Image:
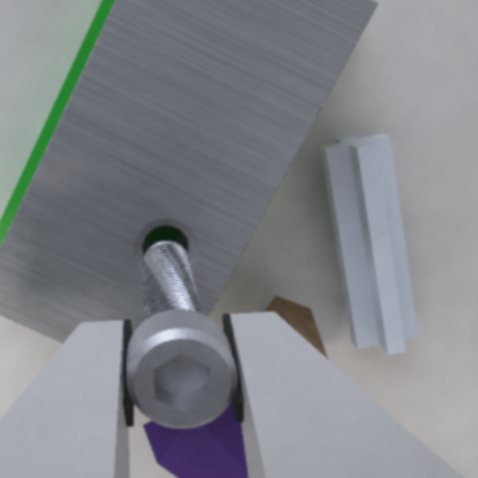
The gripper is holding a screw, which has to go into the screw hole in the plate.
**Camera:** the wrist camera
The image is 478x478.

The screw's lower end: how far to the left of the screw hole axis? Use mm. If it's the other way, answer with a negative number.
0.6
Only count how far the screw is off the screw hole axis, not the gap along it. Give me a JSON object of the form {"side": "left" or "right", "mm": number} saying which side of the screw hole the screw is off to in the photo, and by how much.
{"side": "left", "mm": 0.6}
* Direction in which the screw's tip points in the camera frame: [0.04, -0.21, 0.98]
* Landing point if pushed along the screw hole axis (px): (164, 253)
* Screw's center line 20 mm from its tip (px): (171, 302)
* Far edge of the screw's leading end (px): (171, 283)
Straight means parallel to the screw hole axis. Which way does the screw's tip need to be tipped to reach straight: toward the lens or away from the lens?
Away from the lens, by 2°.
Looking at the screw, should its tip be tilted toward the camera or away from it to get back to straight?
away
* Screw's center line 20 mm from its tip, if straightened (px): (174, 298)
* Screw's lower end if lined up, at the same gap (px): (168, 259)
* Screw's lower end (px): (166, 262)
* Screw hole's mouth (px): (166, 250)
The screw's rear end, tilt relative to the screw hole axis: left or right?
Left
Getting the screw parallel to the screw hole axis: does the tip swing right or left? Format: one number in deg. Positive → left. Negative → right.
2
